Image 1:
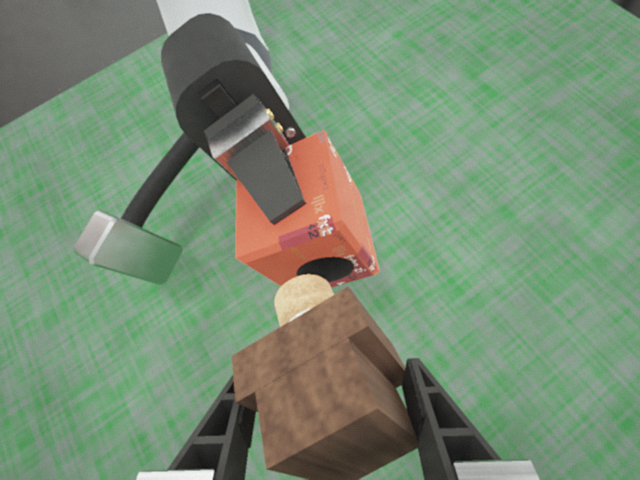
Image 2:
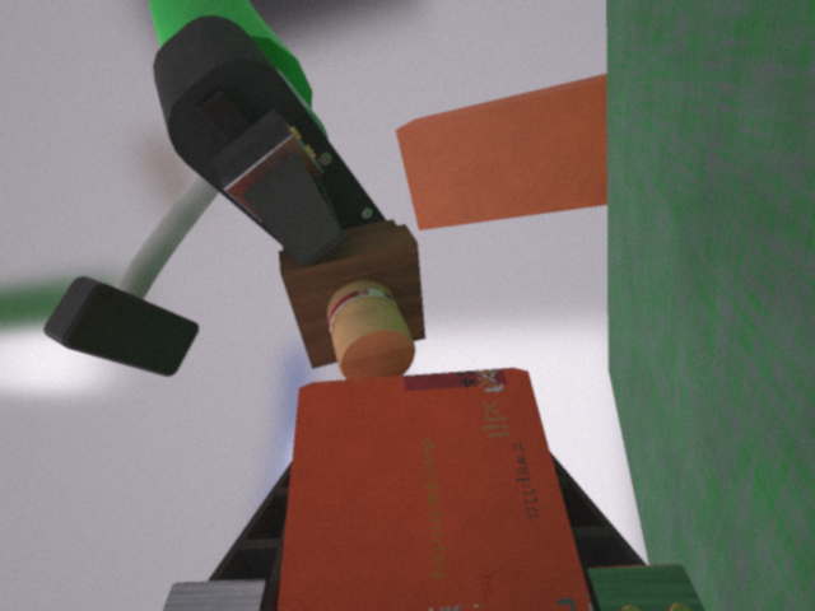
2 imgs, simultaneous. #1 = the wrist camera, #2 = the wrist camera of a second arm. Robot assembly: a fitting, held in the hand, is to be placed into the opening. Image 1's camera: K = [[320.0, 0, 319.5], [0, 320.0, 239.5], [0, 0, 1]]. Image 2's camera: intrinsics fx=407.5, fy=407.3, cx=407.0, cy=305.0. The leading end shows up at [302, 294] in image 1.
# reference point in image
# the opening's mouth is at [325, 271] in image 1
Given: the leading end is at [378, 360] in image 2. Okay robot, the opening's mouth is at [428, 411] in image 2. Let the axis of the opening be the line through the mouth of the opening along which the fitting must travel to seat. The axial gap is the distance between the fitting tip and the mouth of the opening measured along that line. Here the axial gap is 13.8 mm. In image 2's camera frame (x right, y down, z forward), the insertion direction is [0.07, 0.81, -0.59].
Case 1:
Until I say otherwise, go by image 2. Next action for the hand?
Swing the fitting's back end 13° right and 17° to the near side, pivoting on its leading end. Shift the fitting 13.2 mm right and 6.2 mm to the far side. Then slide it straight in.
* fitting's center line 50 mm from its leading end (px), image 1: [346, 424]
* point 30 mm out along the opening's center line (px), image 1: [335, 338]
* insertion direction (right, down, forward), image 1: [-0.13, -0.85, 0.52]
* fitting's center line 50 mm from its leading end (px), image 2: [349, 272]
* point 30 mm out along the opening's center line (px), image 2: [419, 322]
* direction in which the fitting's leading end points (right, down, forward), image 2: [0.28, 0.57, -0.78]
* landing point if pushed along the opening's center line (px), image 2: [380, 406]
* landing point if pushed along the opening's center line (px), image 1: [299, 264]
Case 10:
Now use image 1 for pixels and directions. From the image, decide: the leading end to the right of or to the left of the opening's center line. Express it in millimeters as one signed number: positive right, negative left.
-10.7
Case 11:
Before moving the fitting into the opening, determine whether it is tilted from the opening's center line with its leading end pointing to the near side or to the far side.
far side
